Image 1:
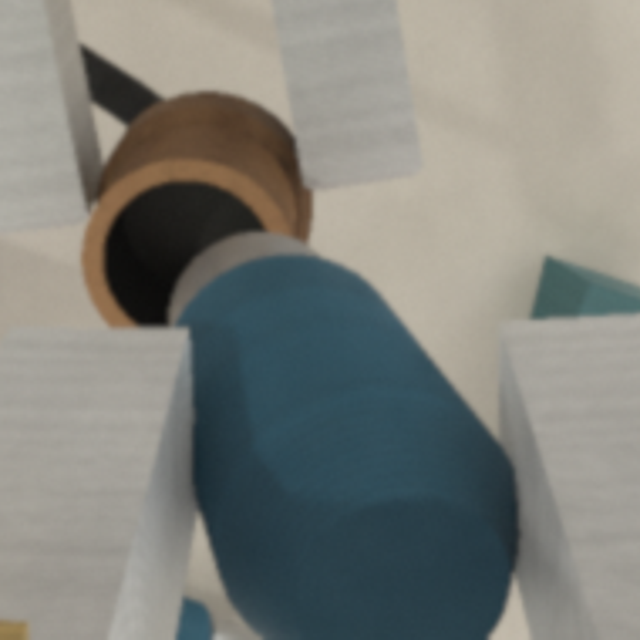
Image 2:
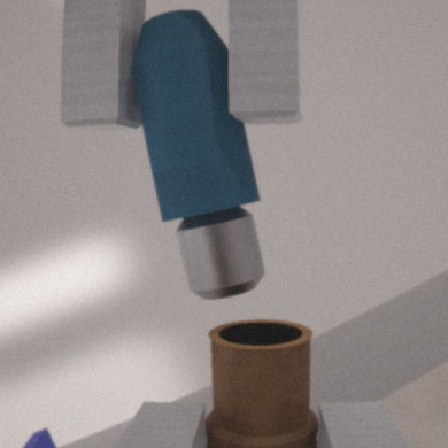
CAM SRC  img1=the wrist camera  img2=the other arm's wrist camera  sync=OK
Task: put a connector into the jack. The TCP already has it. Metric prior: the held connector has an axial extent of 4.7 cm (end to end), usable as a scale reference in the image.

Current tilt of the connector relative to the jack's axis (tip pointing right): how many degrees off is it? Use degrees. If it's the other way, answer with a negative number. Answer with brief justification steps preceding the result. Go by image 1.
Tip at (253, 308)
30 mm back along its center line: (332, 460)
If it were straight, that would be at (230, 467)
The difference has a component of 98.5 px right
At about 17.02 px/mm, that's 98.5 / 17.02 = 5.8 mm
Its tail end leans asin(5.8 / 30) = 11° that way, so its tip points left
So: -11
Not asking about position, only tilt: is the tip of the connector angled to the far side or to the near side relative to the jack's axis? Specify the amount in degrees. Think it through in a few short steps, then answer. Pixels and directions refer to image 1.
Tip at (253, 308)
30 mm back along its center line: (332, 460)
If it were straight, that would be at (230, 467)
The difference has a component of 23.3 px to the near side
At about 15.11 px/mm, that's 23.3 / 15.11 = 1.5 mm
Its tail end leans asin(1.5 / 30) = 3° that way, so its tip points to the far side
So: 3 deg to the far side
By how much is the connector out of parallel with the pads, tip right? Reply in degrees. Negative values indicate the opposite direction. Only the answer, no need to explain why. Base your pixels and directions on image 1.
-12
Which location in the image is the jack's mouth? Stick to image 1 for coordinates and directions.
(188, 262)
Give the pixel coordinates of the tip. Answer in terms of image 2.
(229, 292)
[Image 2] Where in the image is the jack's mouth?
(260, 333)
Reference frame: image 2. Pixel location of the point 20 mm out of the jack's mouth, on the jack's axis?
(259, 213)
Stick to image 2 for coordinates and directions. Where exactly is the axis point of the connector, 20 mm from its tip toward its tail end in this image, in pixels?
(203, 176)
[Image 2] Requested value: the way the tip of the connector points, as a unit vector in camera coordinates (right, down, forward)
[0.21, 0.98, 0.05]
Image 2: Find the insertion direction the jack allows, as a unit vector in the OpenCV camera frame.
[0.01, 1.00, 0.08]
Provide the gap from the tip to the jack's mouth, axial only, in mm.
6.6
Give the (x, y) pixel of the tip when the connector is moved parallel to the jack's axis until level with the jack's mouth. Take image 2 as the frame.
(230, 329)
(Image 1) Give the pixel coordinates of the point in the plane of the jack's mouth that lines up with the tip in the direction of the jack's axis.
(257, 282)
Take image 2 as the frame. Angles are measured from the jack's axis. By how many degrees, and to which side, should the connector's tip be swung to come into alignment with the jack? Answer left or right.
11 degrees, left
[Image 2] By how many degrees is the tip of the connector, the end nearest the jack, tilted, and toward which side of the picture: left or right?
11° to the right
